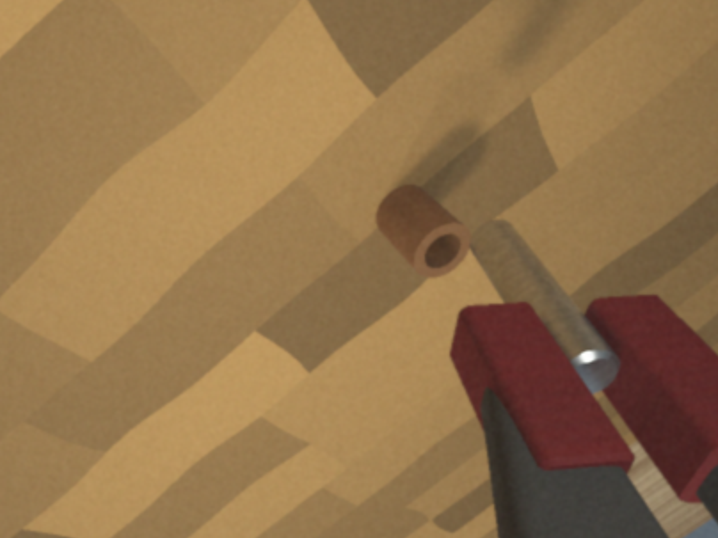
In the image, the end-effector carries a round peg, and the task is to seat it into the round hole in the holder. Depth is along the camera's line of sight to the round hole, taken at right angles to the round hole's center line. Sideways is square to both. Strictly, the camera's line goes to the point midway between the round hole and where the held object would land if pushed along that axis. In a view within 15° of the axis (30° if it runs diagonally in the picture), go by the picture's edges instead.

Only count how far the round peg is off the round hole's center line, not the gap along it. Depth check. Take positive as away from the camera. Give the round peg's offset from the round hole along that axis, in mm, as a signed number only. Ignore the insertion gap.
-7
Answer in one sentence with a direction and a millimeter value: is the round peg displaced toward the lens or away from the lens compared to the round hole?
It is displaced 7 mm toward the lens.
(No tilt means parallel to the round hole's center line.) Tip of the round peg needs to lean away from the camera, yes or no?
No
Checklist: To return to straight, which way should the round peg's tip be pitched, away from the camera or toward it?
The tip should be pitched 12.2° toward the camera.
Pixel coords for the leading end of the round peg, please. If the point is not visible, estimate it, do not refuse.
[491, 237]
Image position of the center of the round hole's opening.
[442, 251]
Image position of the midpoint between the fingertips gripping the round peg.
[550, 326]
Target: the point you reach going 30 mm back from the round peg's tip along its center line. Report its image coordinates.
[588, 374]
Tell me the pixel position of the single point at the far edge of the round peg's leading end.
[501, 248]
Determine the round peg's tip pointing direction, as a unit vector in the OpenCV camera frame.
[-0.09, -0.60, 0.79]
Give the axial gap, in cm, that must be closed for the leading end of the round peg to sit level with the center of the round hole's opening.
1.1 cm
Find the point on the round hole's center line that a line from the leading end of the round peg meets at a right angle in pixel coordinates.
[477, 286]
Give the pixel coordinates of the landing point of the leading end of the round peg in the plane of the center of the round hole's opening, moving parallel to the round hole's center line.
[452, 204]
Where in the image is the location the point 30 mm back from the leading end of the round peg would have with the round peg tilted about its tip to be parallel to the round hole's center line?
[645, 370]
